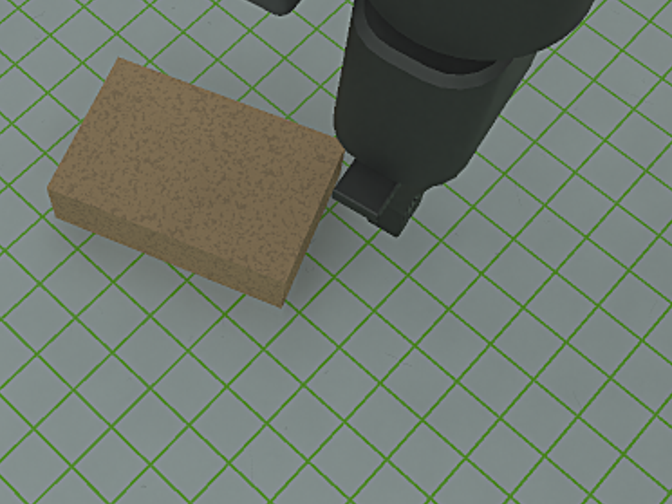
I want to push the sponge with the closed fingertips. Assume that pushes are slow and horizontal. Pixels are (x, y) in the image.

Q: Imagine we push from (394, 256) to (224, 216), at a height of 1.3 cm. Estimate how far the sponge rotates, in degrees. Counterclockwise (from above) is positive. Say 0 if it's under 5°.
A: -13
